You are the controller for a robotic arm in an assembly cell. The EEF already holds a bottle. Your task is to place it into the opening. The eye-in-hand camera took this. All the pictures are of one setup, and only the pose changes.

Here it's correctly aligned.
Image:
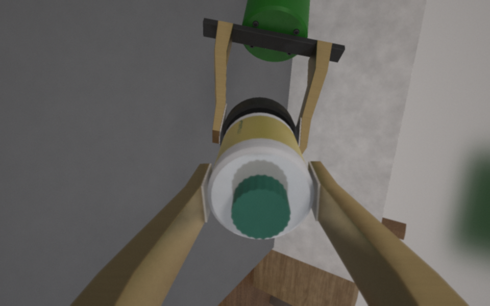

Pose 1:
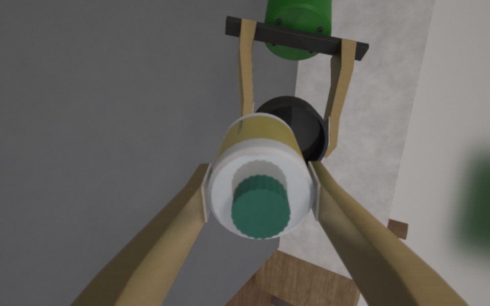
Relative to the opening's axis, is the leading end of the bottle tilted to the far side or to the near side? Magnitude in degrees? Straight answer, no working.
0.0°
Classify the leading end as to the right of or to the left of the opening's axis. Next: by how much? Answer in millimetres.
left, 19.0 mm
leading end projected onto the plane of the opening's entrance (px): (259, 143)
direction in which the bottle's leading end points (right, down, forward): [0.04, -0.38, 0.92]

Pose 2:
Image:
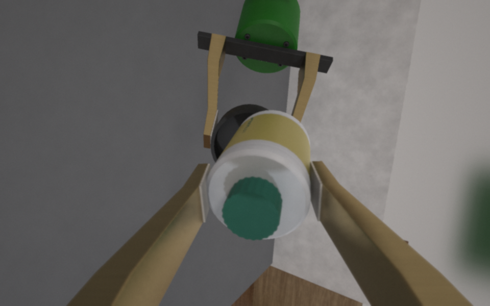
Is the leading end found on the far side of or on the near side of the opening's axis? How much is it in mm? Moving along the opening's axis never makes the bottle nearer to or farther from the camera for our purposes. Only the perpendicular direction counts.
near side, 5.2 mm
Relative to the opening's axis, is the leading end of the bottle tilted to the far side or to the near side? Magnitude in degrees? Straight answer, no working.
near side, 5.8°
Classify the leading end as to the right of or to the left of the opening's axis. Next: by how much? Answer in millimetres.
right, 15.5 mm
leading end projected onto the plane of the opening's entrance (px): (271, 139)
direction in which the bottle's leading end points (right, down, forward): [0.21, -0.41, 0.89]

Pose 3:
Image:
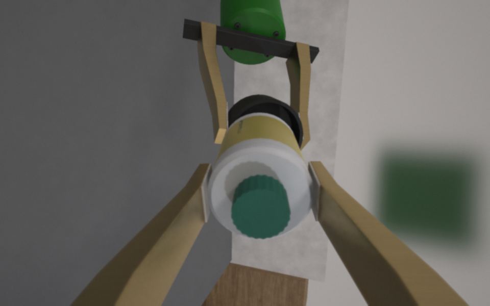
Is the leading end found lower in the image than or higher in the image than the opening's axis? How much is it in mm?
lower, 3.4 mm
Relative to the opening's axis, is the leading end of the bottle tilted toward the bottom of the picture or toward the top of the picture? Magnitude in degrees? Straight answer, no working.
up, 3.1°
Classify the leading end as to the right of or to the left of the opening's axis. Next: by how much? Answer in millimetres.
left, 6.8 mm
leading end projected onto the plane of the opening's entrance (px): (256, 144)
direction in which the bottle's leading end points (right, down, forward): [0.04, -0.38, 0.92]

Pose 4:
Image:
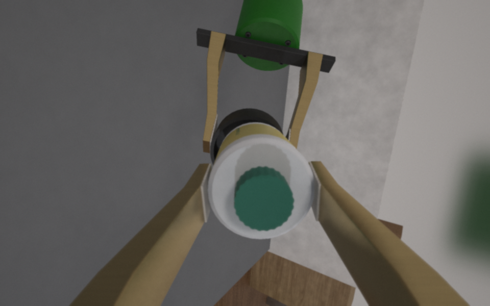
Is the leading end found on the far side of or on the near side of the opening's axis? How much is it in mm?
near side, 1.4 mm
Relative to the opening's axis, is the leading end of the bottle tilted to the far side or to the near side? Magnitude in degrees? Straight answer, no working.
far side, 9.4°
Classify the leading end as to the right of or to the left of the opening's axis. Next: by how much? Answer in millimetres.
right, 4.4 mm
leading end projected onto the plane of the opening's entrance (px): (254, 151)
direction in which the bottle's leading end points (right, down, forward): [-0.01, -0.22, 0.97]

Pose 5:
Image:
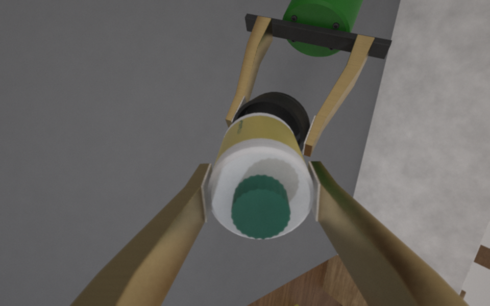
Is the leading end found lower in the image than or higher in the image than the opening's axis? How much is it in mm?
lower, 1.8 mm
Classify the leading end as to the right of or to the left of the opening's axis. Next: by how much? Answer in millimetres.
right, 1.5 mm
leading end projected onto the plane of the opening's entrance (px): (267, 138)
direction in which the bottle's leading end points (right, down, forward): [0.04, -0.38, 0.92]

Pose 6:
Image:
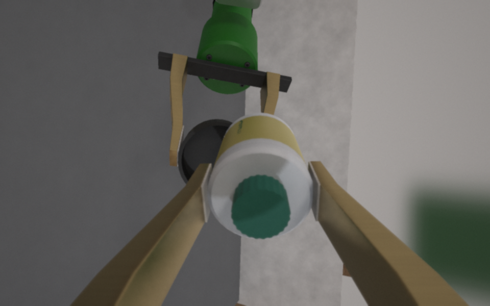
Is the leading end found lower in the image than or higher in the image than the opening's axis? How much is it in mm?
higher, 10.0 mm
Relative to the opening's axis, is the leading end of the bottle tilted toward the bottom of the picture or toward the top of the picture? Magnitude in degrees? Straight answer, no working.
up, 10.5°
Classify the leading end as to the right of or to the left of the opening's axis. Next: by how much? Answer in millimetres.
right, 25.7 mm
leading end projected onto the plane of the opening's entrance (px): (256, 145)
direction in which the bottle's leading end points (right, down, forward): [0.04, -0.38, 0.92]

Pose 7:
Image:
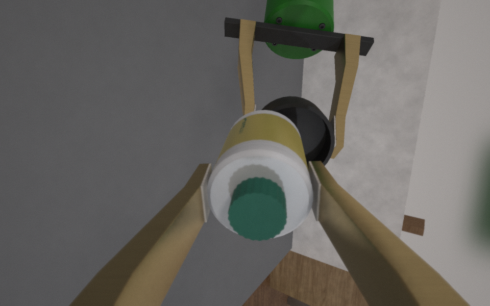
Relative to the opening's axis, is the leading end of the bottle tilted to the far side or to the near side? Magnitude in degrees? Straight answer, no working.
near side, 2.2°
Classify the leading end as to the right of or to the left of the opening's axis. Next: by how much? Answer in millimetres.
left, 17.7 mm
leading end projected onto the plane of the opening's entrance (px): (263, 144)
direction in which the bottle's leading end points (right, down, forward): [0.10, -0.42, 0.90]
